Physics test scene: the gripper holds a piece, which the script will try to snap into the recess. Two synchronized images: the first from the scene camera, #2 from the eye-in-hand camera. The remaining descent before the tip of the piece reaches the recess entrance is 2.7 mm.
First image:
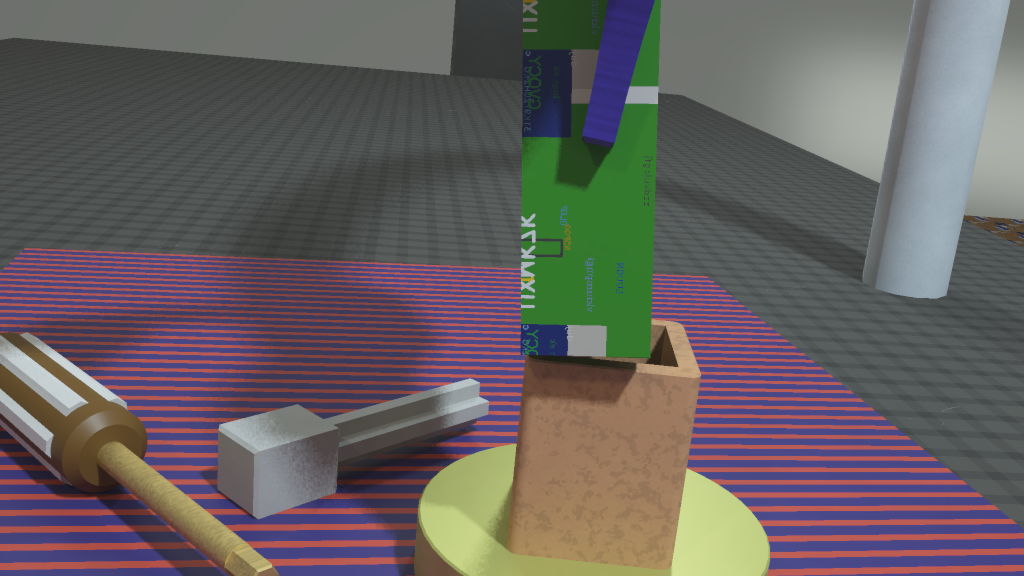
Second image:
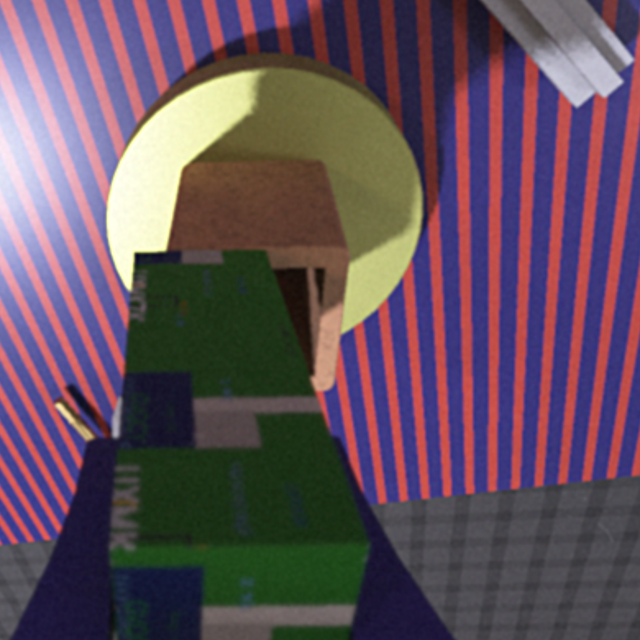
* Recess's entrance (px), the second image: (253, 325)
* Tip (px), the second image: (198, 308)
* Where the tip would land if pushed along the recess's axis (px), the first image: (584, 353)
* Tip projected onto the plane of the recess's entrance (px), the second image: (198, 301)
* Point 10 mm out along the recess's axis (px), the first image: (615, 297)
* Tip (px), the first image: (586, 342)
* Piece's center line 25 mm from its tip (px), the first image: (588, 228)
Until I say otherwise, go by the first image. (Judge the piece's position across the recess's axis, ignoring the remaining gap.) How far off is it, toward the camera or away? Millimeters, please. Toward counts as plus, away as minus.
+12.3 mm
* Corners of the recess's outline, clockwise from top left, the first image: (548, 314), (665, 326), (678, 367), (547, 353)
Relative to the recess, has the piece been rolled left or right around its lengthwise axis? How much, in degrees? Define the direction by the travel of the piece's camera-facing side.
3 deg left
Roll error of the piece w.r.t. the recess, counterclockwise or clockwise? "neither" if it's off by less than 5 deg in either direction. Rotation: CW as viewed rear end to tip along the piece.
neither
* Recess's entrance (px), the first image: (610, 339)
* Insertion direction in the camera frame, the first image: [-0.09, 0.96, 0.28]
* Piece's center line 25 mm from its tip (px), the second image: (205, 373)
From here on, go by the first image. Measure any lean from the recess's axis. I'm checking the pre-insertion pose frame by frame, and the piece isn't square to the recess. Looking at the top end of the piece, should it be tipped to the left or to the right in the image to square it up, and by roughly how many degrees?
To the right, about 6°
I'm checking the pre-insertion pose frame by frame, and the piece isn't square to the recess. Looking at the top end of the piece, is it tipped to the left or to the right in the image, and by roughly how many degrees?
To the left, about 6°
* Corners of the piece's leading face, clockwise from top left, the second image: (133, 250), (265, 249), (256, 360), (137, 362)
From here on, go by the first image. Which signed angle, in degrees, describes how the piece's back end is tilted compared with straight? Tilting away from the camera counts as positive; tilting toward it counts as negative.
+6°
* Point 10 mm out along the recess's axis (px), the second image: (254, 352)
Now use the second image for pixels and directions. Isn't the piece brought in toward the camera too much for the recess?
Yes
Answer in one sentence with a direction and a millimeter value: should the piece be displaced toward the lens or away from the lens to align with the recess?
It should be displaced 5.8 mm away from the lens.
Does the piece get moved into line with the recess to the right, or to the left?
right
